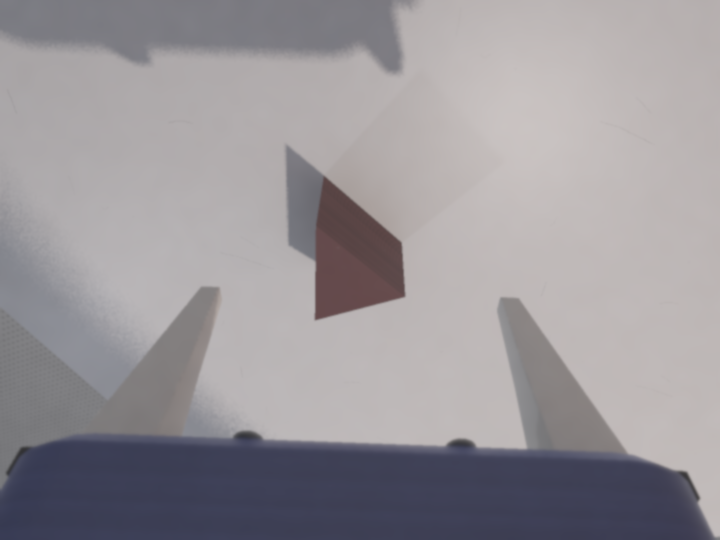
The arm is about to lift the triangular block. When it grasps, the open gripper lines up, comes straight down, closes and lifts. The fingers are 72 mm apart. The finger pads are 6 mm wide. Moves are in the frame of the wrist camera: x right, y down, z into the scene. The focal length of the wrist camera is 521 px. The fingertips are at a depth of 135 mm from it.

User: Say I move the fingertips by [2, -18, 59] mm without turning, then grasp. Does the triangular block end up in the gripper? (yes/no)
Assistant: yes
